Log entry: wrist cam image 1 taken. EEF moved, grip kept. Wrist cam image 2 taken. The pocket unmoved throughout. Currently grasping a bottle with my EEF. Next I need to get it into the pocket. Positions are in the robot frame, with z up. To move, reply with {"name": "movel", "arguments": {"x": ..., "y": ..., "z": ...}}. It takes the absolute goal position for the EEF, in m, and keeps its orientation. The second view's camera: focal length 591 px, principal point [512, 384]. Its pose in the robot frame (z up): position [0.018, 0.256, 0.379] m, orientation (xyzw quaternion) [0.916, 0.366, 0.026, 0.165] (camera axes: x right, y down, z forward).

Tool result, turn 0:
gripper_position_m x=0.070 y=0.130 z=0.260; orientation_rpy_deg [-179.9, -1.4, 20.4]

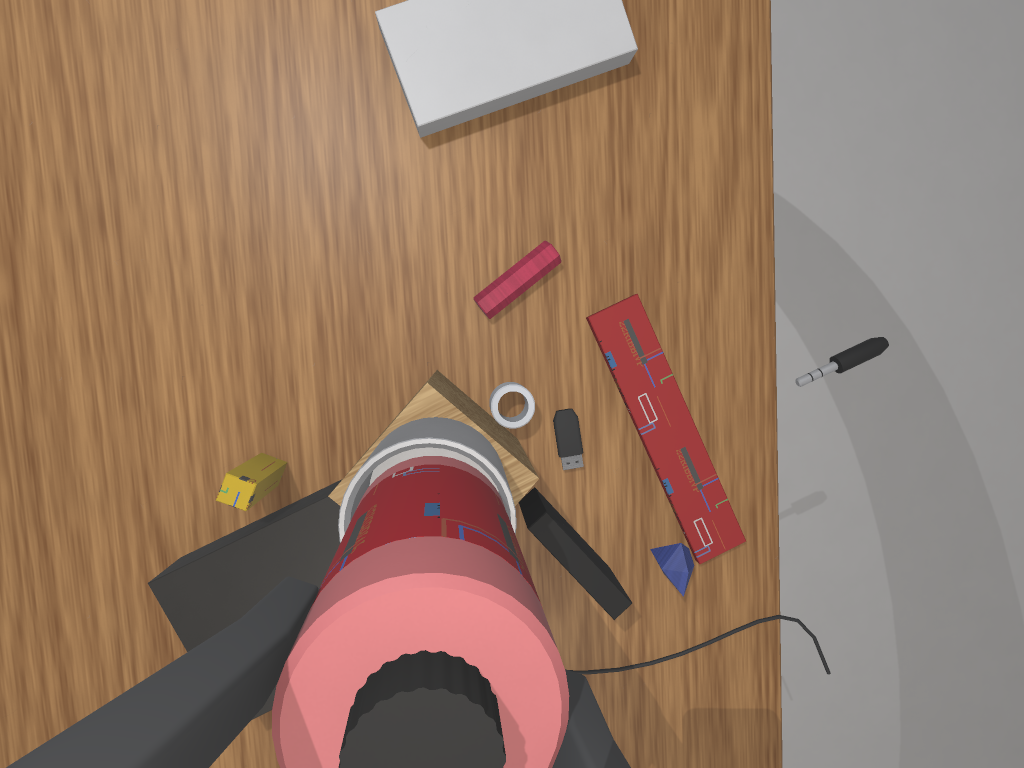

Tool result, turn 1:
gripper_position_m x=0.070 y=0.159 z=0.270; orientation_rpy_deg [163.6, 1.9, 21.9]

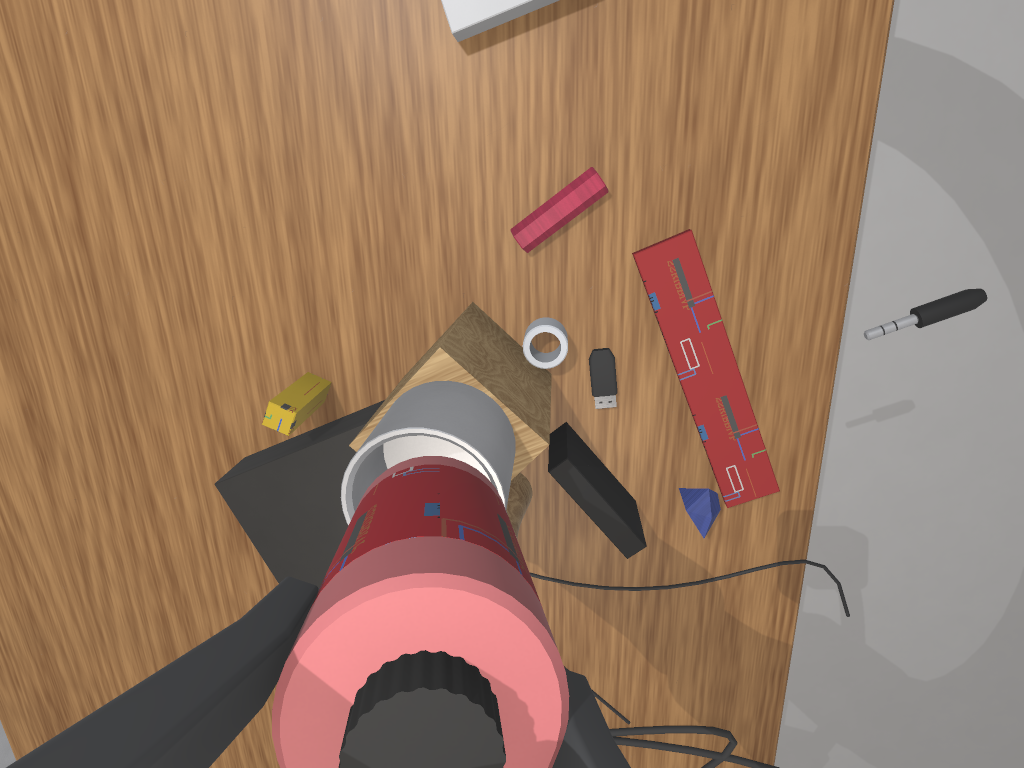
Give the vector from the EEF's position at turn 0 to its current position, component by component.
x=0.000 y=0.029 z=0.010
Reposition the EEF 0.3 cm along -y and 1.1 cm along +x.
{"name": "movel", "arguments": {"x": 0.081, "y": 0.156, "z": 0.270}}
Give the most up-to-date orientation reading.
[163.6, 1.9, 21.9]
